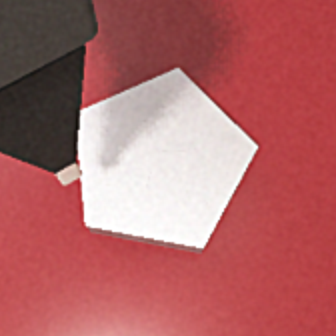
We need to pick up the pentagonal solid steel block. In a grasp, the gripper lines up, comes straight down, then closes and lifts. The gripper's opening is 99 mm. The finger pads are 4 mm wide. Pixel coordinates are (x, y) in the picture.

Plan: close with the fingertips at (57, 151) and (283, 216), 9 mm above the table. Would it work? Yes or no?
Yes
